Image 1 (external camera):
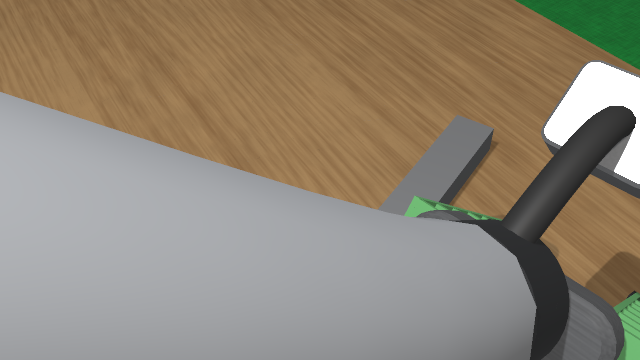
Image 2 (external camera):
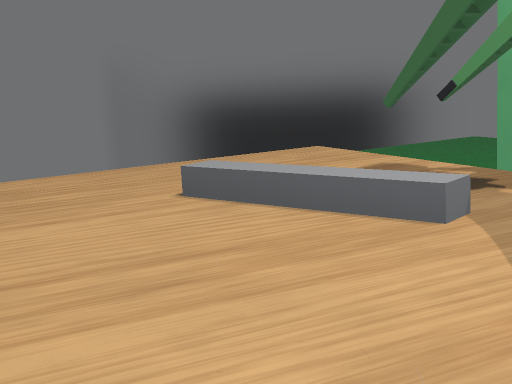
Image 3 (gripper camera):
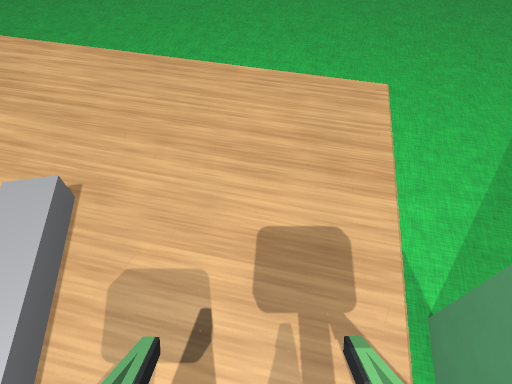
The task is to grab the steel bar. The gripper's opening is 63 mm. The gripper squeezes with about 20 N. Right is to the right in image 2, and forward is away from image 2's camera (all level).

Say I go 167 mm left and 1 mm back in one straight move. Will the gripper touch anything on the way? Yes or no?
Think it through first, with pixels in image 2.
Path of the gripper's tip: [414, 101] to [209, 112]
Height above the table: 64 mm to 64 mm
Nothing is in the way.
Answer: No
